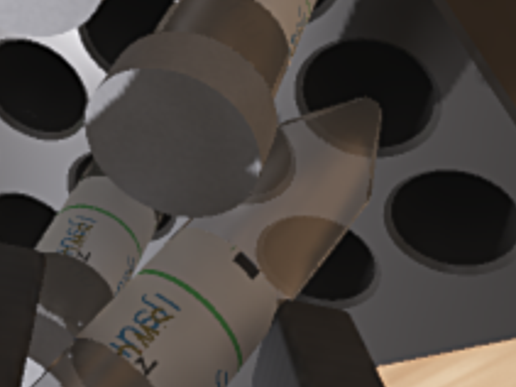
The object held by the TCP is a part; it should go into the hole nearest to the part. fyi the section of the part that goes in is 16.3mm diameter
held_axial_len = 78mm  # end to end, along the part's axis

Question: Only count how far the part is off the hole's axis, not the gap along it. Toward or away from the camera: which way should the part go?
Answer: Toward the camera
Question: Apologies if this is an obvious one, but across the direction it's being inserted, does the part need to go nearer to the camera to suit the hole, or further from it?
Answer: nearer
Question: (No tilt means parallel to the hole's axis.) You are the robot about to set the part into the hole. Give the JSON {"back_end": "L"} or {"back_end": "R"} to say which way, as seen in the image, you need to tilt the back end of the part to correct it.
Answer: {"back_end": "R"}
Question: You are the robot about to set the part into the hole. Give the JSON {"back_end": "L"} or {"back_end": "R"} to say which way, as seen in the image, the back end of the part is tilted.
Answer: {"back_end": "L"}
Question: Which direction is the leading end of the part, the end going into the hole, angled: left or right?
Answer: right
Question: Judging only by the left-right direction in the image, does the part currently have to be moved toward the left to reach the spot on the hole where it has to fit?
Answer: Yes
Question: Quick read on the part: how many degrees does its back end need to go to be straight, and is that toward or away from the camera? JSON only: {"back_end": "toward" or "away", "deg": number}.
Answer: {"back_end": "toward", "deg": 7.9}
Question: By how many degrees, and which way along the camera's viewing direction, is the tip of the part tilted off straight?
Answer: 7.9° toward the camera
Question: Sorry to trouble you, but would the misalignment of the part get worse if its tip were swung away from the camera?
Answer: No
